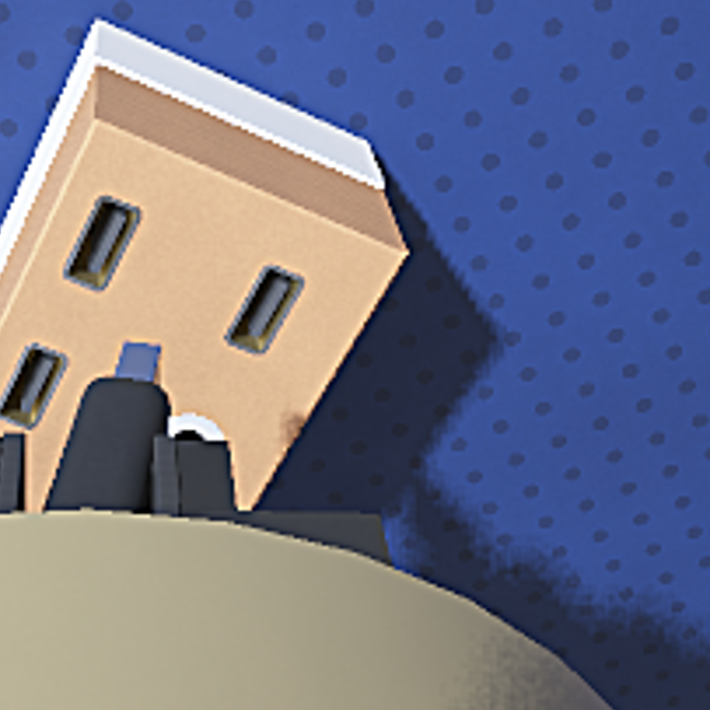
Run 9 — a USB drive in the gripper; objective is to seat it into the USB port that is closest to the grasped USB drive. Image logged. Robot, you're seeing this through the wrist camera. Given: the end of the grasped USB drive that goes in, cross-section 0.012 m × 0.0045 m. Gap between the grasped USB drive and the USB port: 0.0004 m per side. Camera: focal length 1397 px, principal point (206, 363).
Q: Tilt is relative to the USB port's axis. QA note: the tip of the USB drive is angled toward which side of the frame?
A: Right

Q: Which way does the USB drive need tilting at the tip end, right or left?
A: Left

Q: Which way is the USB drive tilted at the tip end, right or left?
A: Right

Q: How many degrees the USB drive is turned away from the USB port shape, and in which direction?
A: 22° counterclockwise

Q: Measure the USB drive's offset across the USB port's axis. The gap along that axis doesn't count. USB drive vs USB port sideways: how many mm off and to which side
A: 4.9 mm, right

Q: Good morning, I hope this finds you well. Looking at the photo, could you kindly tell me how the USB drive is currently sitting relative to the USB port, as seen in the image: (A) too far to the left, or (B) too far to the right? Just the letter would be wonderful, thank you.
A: B
